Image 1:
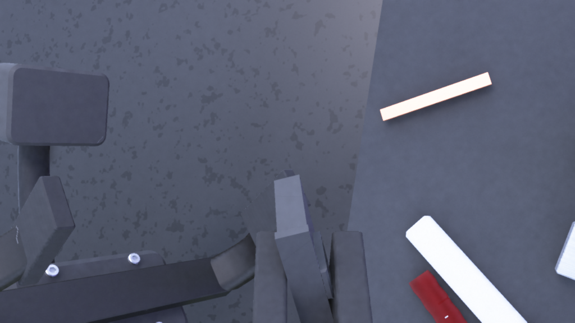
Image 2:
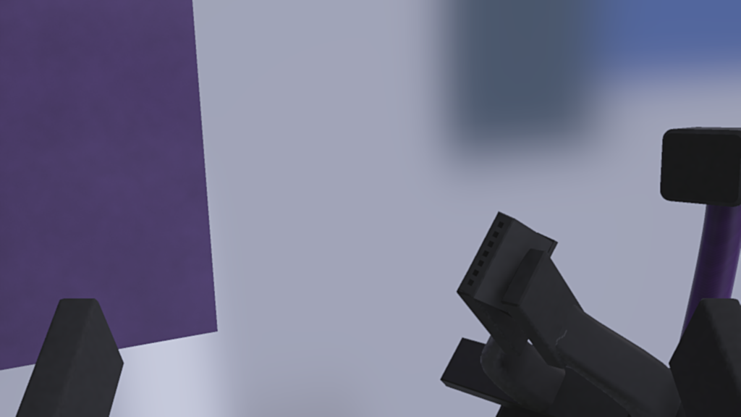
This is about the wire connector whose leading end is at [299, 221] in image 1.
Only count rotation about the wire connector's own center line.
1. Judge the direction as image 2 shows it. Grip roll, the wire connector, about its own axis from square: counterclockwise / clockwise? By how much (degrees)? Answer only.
14 degrees clockwise

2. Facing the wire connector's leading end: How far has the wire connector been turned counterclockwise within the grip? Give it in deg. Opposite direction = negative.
-14
